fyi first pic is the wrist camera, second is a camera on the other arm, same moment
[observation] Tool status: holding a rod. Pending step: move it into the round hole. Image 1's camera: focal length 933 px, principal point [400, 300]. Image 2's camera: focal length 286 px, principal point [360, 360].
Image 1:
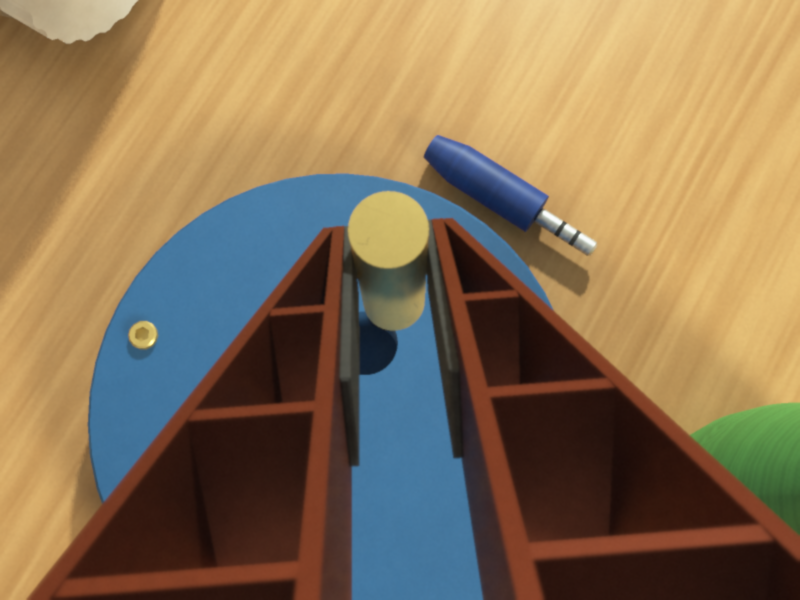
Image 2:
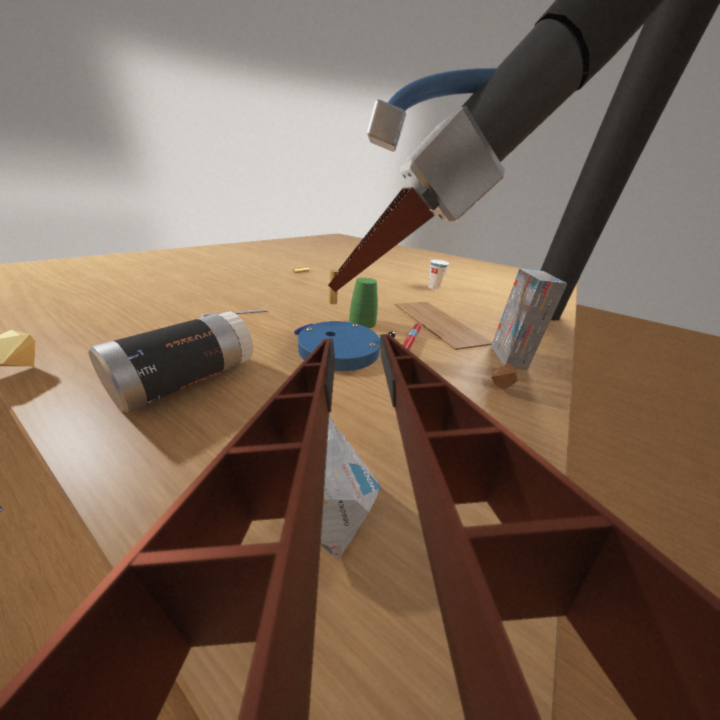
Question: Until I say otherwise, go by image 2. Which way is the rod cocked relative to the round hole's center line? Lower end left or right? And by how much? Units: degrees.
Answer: 0°
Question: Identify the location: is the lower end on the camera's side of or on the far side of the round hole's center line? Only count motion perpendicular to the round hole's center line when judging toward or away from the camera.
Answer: Far side
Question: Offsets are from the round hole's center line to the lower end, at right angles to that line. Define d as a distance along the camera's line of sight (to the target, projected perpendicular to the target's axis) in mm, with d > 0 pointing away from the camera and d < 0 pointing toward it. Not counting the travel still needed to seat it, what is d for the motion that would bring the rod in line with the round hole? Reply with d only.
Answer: -6
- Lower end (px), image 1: [393, 300]
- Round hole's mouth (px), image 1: [365, 342]
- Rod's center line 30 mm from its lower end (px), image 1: [389, 242]
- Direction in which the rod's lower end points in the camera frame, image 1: [0.01, 0.24, 0.97]
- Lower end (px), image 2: [332, 303]
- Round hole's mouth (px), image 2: [330, 333]
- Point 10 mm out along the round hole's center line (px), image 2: [331, 325]
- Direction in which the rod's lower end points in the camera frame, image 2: [-0.09, 0.86, 0.51]
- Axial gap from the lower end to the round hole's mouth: 35 mm
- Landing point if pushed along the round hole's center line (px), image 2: [331, 331]
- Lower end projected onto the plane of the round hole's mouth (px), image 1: [397, 343]
